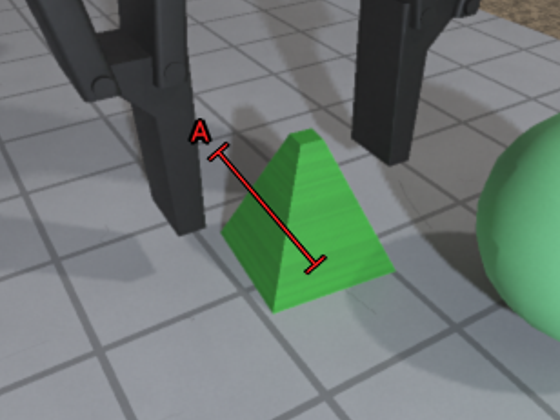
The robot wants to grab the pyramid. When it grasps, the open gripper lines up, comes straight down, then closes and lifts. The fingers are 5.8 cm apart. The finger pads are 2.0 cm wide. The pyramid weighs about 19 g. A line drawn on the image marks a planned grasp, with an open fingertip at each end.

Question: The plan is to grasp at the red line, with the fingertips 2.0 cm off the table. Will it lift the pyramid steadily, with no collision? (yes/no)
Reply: yes
